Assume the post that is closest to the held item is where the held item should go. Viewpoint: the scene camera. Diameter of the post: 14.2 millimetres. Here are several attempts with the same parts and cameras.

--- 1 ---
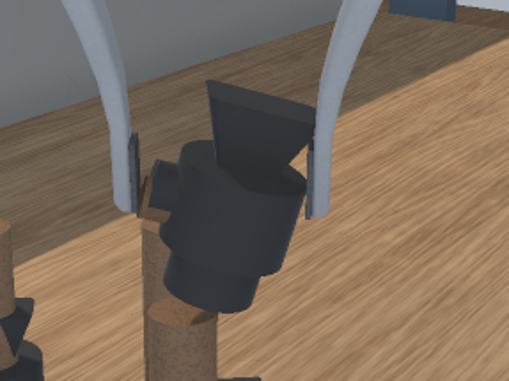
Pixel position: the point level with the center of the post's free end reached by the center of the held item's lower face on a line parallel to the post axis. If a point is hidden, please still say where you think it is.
(207, 312)

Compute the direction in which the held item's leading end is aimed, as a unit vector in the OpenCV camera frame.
[-0.31, 0.88, 0.37]

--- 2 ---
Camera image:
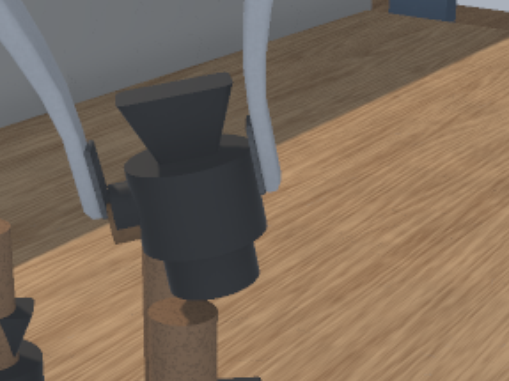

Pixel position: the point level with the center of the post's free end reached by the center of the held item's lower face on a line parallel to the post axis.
(215, 302)

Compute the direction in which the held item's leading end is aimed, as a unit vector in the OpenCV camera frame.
[0.15, 0.91, 0.39]

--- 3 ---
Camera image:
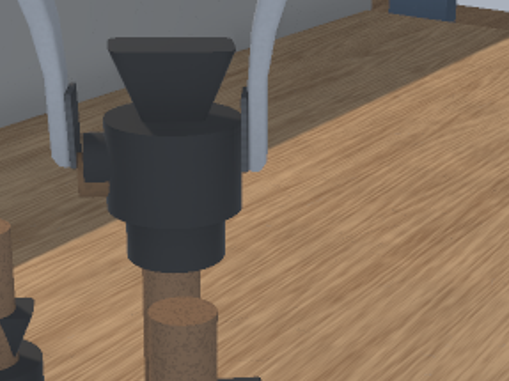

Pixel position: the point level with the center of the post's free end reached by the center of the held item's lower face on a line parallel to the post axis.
(177, 325)

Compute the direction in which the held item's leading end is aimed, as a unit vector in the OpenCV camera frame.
[-0.04, 0.92, 0.38]

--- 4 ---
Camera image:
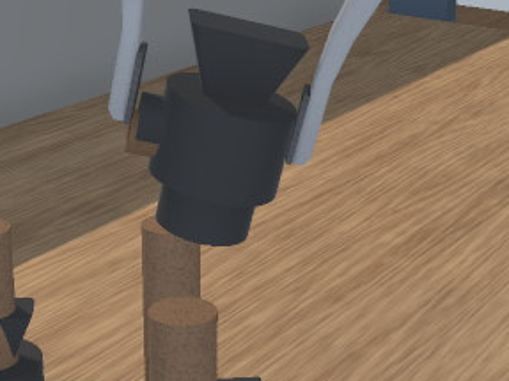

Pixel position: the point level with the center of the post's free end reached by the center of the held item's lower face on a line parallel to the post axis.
(201, 307)

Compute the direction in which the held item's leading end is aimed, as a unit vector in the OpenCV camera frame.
[-0.27, 0.88, 0.38]

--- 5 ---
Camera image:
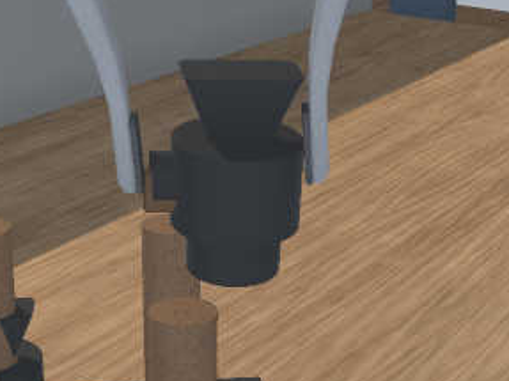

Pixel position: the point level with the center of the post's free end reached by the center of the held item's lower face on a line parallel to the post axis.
(232, 310)

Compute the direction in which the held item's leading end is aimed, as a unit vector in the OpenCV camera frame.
[-0.08, 0.90, 0.43]

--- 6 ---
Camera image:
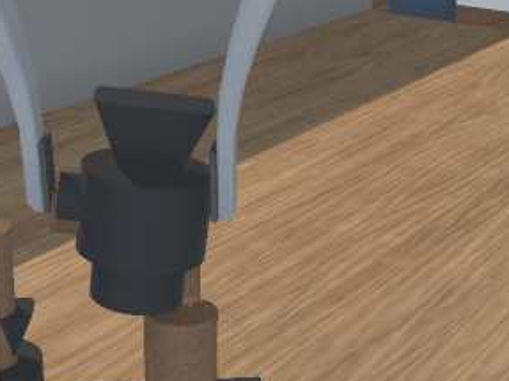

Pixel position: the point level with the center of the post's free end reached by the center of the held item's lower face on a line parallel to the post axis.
(136, 309)

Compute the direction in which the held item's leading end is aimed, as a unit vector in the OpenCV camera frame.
[-0.15, 0.92, 0.36]

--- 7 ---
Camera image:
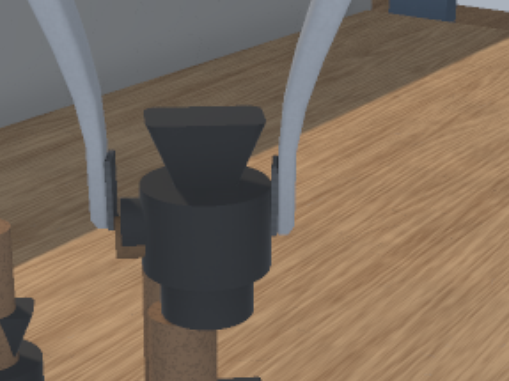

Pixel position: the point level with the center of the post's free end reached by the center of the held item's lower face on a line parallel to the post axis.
(207, 312)

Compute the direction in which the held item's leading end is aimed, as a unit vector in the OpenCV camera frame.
[-0.04, 0.91, 0.41]

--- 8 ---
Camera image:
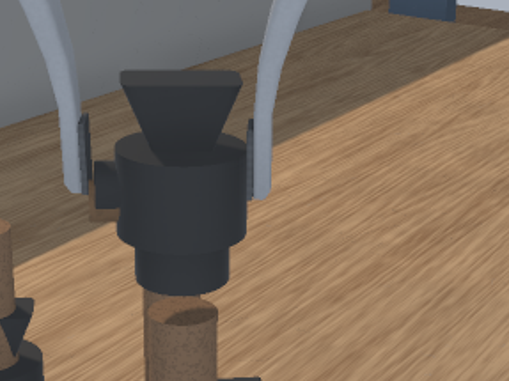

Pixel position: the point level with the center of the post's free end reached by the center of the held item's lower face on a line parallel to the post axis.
(182, 310)

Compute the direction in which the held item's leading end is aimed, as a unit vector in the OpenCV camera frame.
[-0.05, 0.92, 0.39]
